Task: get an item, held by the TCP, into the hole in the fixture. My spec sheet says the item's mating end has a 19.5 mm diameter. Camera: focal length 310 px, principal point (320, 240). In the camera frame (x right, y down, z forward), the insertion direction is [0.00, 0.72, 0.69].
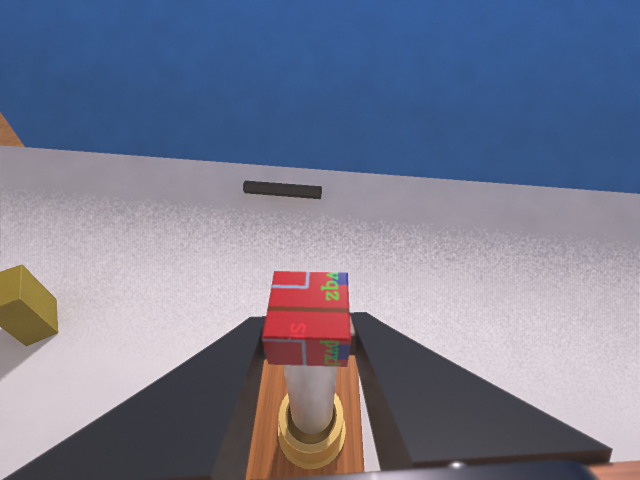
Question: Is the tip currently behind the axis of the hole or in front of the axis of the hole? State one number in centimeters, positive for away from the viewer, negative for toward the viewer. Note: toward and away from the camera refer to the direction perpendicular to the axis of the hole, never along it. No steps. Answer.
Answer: 0.11
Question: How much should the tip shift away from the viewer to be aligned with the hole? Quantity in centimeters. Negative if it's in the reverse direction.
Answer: -0.11
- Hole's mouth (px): (311, 414)
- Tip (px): (312, 410)
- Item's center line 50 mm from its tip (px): (310, 362)
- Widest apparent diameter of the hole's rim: 53 px
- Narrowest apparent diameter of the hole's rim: 48 px
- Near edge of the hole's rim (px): (312, 442)
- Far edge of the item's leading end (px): (311, 388)
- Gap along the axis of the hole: 0.16 cm
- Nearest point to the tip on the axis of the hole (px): (311, 413)
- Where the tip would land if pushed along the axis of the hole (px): (312, 411)
